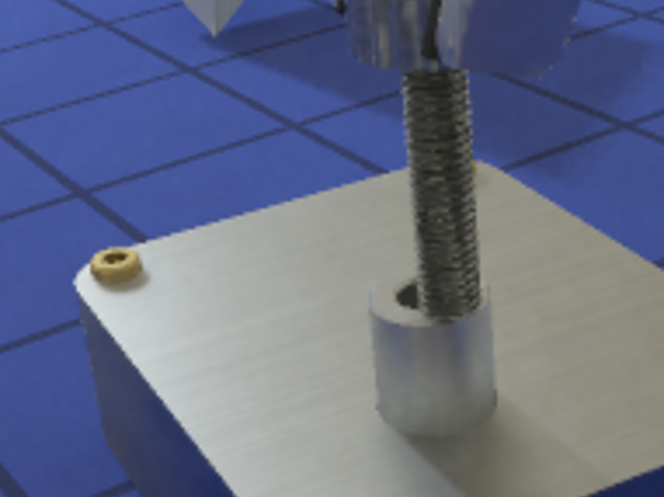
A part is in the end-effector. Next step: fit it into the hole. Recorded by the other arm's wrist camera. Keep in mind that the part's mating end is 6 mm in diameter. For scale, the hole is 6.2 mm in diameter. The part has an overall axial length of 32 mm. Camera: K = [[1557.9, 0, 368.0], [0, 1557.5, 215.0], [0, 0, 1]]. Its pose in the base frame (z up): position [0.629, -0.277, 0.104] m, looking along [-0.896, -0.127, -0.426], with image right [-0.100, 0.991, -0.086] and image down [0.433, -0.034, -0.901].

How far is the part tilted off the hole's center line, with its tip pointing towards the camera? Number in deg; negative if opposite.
1
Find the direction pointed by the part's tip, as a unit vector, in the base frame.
[0.02, 0.00, -1.00]
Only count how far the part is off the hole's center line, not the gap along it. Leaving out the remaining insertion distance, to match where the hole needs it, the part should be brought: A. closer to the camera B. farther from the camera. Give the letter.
B
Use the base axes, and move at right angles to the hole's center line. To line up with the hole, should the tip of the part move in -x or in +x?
-x
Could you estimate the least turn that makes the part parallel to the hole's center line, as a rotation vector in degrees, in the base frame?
[0, 1, 0]
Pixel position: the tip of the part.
(450, 308)
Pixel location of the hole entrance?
(428, 292)
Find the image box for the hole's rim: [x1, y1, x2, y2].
[396, 276, 461, 307]
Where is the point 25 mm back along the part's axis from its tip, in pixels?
(432, 51)
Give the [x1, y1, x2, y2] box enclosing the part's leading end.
[419, 293, 481, 322]
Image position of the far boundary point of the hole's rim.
(427, 276)
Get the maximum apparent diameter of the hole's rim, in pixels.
65 px
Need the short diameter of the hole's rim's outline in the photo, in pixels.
31 px
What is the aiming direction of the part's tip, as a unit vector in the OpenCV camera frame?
[0.08, 0.91, 0.40]
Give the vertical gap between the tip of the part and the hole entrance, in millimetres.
0.2 mm
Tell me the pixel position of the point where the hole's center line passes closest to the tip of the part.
(428, 290)
